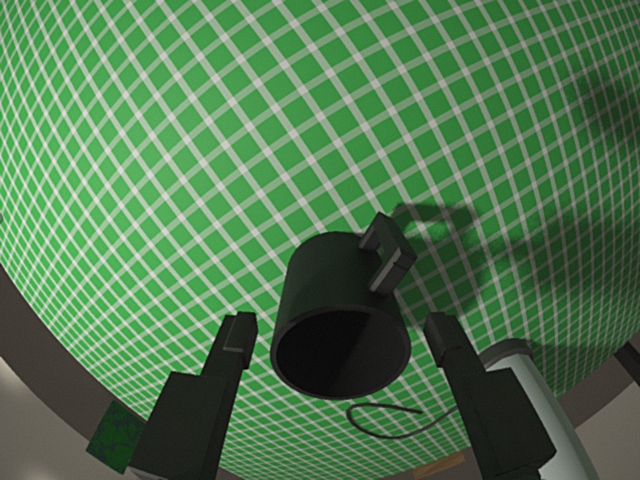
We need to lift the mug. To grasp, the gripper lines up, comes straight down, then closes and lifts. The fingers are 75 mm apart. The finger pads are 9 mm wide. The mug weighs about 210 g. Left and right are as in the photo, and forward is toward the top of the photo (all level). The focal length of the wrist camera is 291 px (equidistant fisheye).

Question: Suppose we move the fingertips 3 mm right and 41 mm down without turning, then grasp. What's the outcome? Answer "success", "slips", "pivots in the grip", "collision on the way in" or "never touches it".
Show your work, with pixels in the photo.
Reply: Open fingertips: (276, 275) and (407, 276)
Their height above the table: 58 mm
Way in: clear.
The fingers overlap it by 31 mm from their tips.
Width at the pads: 50 mm
Once gripped, the pads press on it head-on.
Weight: about 210 g
Center of mass: (342, 298), 29 mm horizontally from the middle of where it's gripped
The pads can hold that.
Answer: success
